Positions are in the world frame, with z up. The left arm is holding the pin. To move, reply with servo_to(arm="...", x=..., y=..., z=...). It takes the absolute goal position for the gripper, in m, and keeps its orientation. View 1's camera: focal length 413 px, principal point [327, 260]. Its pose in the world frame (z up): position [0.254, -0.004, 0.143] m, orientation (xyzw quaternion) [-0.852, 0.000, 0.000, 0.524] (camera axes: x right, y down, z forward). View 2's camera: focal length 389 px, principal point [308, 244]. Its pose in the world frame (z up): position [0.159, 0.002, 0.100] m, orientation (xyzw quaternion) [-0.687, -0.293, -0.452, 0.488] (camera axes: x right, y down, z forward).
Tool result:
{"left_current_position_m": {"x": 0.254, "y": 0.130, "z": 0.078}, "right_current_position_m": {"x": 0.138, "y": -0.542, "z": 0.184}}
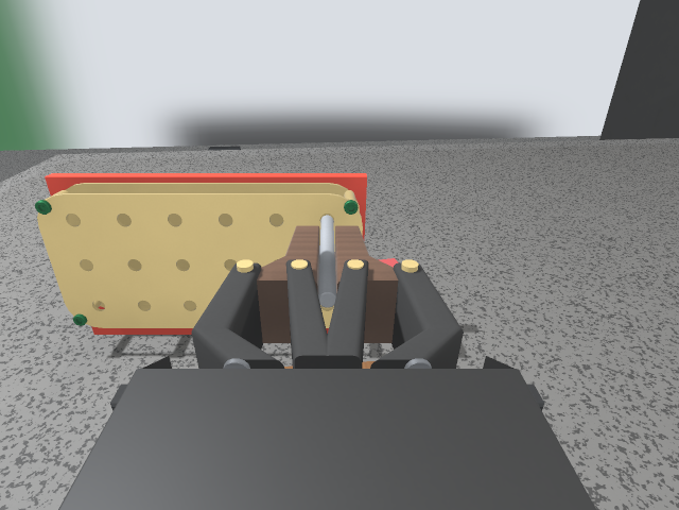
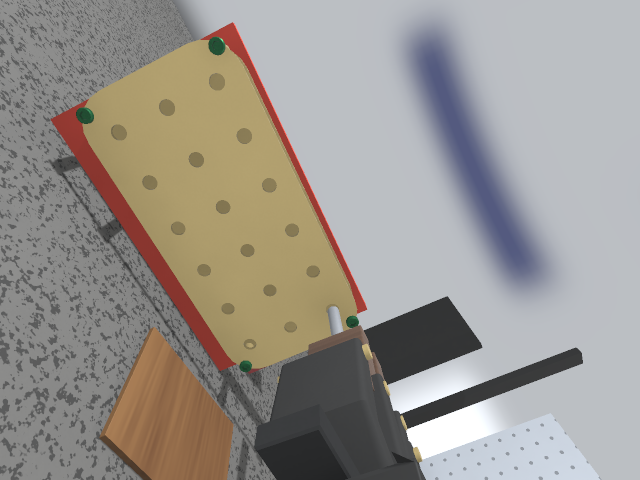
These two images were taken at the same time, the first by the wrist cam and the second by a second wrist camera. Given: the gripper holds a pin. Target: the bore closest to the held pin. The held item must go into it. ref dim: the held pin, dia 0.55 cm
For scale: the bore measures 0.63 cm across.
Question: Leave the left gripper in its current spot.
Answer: servo_to(arm="left", x=0.254, y=0.130, z=0.078)
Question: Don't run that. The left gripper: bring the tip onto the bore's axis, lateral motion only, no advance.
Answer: servo_to(arm="left", x=0.254, y=0.130, z=0.078)
